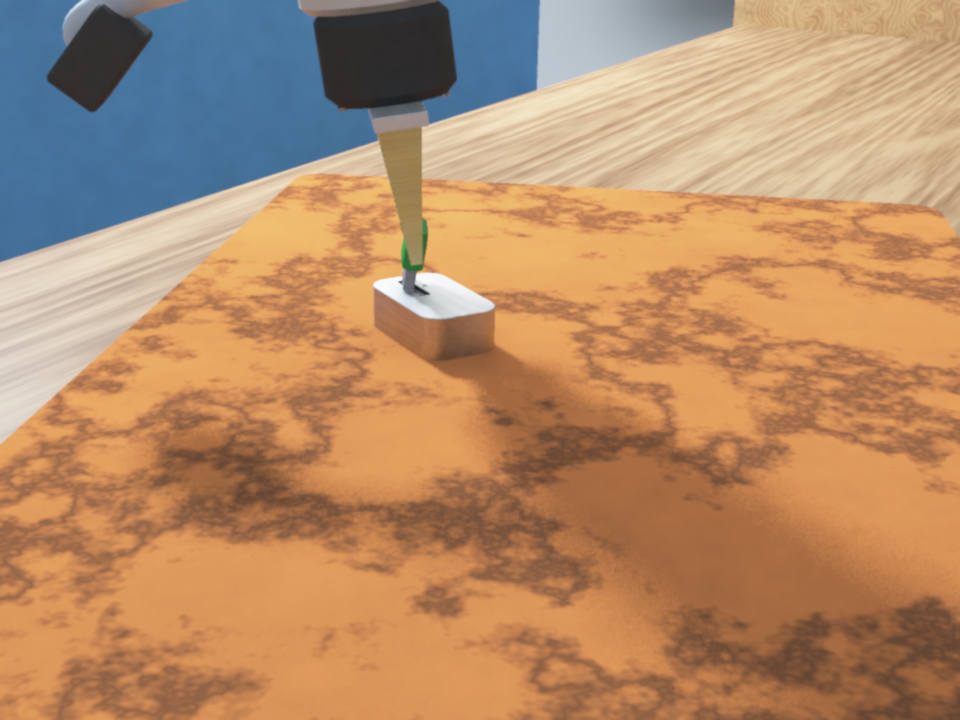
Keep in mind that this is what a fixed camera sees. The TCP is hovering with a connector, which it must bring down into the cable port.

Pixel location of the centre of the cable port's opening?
[413, 287]
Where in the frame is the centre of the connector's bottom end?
[407, 283]
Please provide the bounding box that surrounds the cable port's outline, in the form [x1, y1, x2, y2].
[398, 280, 429, 295]
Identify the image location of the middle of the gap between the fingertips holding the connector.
[413, 254]
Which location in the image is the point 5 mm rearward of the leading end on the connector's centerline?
[409, 272]
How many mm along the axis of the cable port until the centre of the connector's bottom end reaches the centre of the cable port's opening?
0.8 mm
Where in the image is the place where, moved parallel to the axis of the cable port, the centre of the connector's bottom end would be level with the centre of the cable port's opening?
[407, 284]
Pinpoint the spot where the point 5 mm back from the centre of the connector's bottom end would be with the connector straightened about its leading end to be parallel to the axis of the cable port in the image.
[407, 272]
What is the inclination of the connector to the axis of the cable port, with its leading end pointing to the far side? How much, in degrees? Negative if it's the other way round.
+1
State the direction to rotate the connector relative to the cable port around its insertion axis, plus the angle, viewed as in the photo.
counterclockwise, 26°
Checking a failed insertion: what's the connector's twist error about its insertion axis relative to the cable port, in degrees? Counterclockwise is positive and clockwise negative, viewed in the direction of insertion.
-26°
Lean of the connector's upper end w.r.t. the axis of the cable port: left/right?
Right
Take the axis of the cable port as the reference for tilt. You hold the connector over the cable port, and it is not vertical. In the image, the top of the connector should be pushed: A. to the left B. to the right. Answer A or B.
A
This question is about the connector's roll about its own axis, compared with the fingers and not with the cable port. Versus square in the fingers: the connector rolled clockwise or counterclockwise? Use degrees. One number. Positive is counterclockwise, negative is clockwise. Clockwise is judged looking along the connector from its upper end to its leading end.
-2
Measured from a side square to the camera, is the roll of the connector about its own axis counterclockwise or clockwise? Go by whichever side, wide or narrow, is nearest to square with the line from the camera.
Counterclockwise
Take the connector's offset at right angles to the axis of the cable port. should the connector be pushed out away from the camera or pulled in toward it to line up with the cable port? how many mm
pulled in toward the camera, 4.0 mm
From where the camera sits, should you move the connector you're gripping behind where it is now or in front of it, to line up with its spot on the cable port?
In front
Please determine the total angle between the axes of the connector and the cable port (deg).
10°
